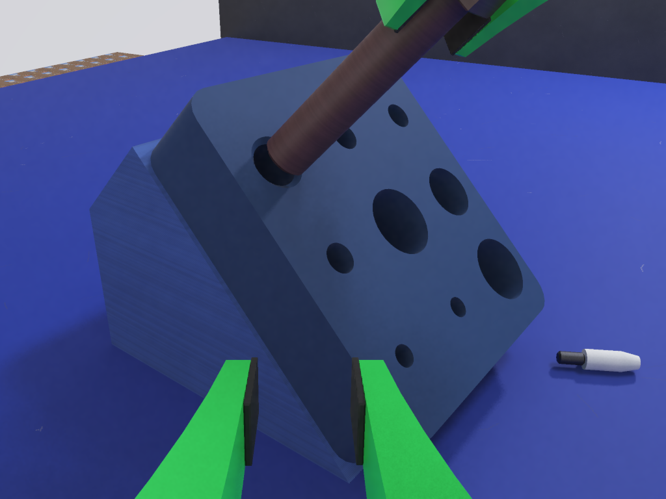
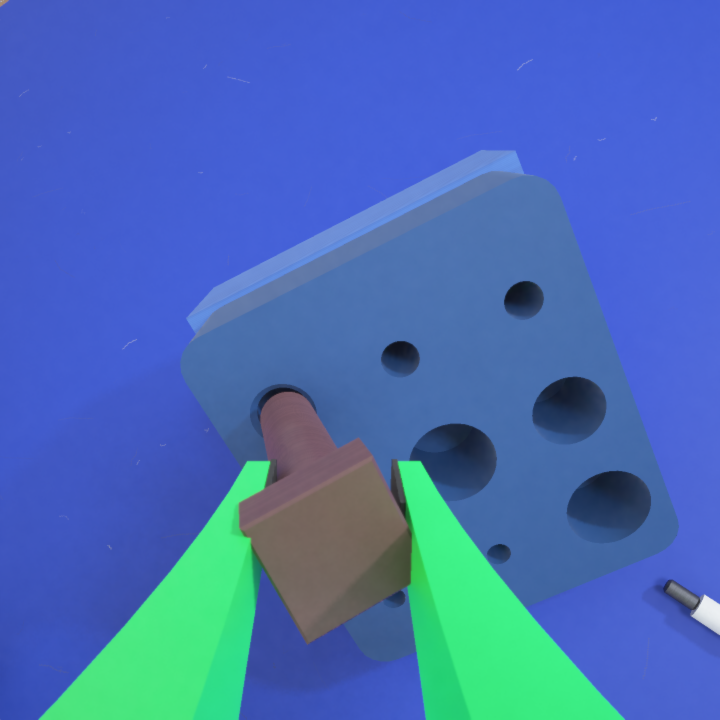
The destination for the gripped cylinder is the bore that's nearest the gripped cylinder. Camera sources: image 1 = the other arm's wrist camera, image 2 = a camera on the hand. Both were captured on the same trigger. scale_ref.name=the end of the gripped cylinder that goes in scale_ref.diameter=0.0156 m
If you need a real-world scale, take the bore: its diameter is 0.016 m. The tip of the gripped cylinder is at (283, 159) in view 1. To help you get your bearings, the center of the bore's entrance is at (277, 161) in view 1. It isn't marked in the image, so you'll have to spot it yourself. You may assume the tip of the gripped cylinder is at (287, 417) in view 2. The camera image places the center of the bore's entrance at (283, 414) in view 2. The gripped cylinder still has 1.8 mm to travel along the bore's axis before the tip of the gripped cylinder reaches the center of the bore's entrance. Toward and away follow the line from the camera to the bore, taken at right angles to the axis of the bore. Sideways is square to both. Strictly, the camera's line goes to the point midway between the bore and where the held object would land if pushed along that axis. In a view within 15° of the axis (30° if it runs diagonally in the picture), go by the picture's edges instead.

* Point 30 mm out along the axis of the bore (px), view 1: (329, 110)
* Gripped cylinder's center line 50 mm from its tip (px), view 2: (309, 474)
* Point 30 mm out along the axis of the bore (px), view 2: (272, 466)
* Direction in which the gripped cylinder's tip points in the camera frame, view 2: [-0.21, -0.15, 0.97]
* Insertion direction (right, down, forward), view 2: [-0.03, -0.34, 0.94]
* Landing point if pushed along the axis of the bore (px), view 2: (287, 414)
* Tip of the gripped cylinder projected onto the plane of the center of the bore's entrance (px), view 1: (280, 162)
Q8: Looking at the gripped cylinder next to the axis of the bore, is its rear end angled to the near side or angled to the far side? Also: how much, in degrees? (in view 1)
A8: Far side, 15.1°
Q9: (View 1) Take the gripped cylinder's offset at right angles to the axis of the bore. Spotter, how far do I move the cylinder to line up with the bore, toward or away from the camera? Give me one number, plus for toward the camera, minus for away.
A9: +1.0 mm
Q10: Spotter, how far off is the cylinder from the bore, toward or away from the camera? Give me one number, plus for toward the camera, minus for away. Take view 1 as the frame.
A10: -1.0 mm
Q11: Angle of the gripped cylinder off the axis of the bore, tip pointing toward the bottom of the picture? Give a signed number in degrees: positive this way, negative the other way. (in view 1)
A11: 0.9
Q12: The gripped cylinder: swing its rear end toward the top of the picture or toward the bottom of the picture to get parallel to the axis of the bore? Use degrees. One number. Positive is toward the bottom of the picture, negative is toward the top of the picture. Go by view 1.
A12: 0.9
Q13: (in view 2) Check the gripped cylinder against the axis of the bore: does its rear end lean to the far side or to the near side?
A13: Near side
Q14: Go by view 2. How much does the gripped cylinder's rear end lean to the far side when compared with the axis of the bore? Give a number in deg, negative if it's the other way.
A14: -13.0
